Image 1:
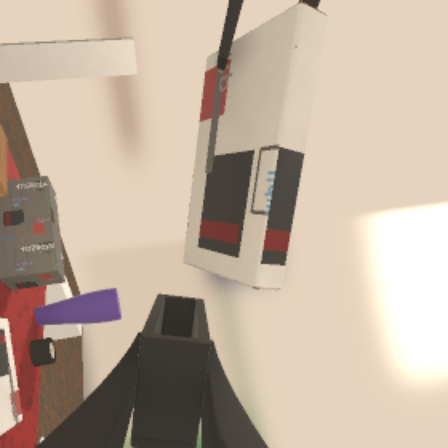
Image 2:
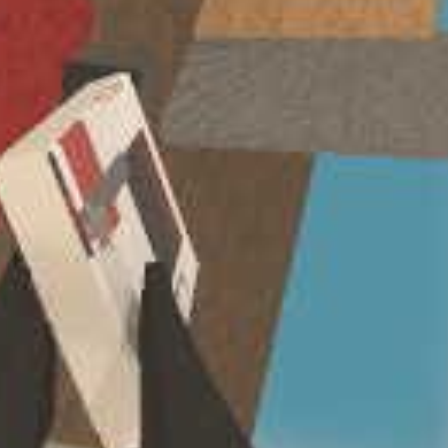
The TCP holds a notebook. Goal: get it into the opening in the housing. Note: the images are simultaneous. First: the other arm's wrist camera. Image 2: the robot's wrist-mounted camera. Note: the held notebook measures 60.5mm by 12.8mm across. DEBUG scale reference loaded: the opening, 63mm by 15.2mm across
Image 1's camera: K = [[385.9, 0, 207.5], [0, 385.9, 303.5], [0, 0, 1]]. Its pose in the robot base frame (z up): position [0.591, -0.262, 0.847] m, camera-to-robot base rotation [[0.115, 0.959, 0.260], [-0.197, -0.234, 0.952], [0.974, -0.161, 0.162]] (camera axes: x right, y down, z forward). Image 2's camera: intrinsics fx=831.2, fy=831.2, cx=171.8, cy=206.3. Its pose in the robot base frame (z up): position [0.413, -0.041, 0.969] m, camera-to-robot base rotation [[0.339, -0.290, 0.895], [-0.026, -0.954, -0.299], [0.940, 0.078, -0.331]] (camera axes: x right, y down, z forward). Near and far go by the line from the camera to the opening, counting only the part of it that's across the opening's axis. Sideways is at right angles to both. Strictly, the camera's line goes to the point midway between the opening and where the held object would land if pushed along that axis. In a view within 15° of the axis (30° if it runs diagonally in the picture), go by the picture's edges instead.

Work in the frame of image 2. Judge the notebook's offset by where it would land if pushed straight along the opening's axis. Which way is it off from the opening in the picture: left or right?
Right
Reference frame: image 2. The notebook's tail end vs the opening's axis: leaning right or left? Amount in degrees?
0.0 degrees
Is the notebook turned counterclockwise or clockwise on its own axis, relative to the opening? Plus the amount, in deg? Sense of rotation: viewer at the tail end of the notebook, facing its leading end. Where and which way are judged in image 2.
26.9 degrees counterclockwise
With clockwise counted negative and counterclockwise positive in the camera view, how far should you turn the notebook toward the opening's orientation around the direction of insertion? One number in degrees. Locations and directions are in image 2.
-26.9°
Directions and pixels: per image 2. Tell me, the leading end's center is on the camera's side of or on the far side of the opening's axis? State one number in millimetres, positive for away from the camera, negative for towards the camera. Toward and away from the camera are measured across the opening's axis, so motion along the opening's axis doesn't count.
-14.4
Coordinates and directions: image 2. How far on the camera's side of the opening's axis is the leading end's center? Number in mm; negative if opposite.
14.4
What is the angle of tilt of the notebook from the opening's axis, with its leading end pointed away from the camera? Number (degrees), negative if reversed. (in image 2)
0.0
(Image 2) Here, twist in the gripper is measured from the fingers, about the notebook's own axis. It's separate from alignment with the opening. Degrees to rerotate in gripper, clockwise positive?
+26.9°
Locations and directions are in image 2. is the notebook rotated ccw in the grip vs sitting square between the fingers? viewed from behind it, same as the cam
yes
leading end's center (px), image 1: (225, 274)
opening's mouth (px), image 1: (178, 313)
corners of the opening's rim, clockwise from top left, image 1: (165, 296), (196, 299), (198, 338), (153, 333)
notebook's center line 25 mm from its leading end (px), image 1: (233, 215)
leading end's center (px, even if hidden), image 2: (144, 179)
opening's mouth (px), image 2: (91, 180)
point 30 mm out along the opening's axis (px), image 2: (70, 210)
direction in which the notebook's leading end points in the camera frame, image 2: [0.10, -0.30, 0.95]
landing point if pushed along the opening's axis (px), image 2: (151, 163)
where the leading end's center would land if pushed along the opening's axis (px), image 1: (220, 313)
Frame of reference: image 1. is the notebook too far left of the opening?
no
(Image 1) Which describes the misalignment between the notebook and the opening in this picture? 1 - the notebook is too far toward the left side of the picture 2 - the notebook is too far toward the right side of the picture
2
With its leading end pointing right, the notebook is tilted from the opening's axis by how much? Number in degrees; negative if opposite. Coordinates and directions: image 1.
0.0
